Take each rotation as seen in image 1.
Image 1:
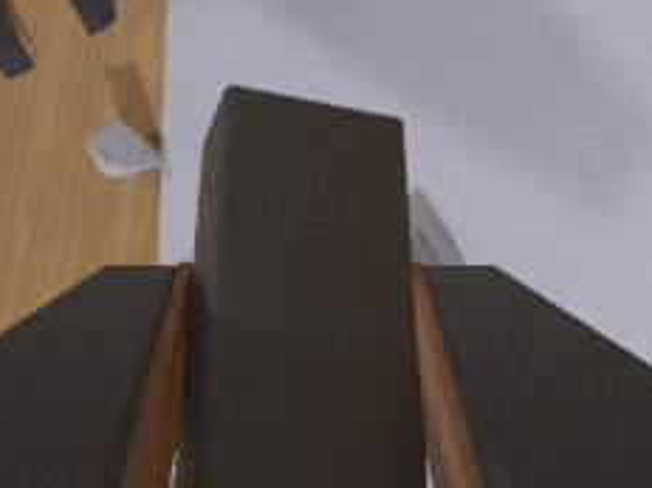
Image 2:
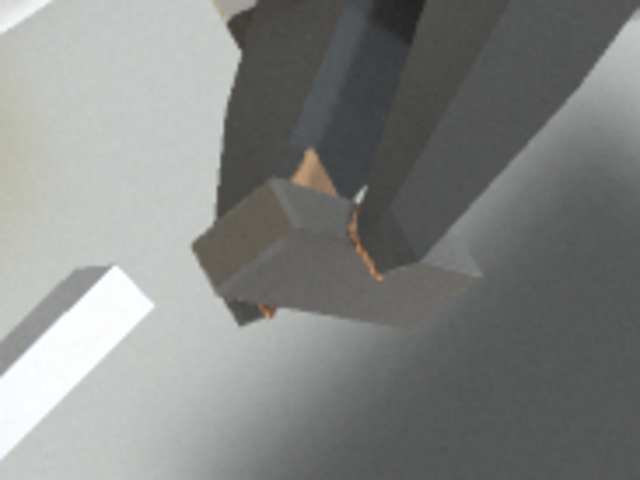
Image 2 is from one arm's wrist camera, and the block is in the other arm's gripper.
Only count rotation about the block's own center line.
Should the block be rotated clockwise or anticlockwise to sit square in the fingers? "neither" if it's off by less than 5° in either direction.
anticlockwise
